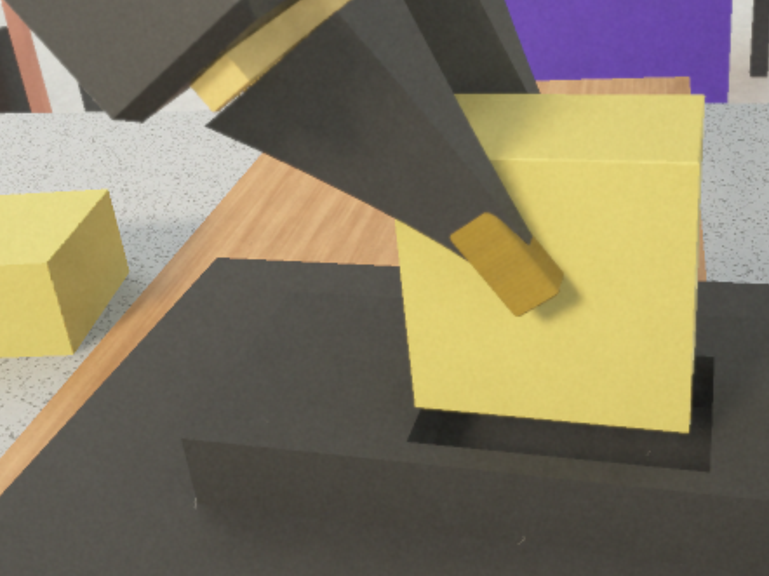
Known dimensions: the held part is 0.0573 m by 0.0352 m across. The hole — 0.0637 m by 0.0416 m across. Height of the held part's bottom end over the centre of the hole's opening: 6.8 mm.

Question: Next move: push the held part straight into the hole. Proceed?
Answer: Yes. It's lined up and straight, so slide it straight in.

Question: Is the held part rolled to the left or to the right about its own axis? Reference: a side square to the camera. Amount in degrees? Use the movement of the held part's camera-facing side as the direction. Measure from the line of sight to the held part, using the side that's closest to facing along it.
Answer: 9 degrees left
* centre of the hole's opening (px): (565, 397)
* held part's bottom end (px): (559, 372)
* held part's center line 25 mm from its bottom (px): (556, 275)
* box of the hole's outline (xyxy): [406, 338, 714, 472]
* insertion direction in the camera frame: [0.10, 0.89, 0.45]
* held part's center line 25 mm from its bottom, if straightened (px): (555, 275)
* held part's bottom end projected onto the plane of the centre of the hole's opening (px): (560, 397)
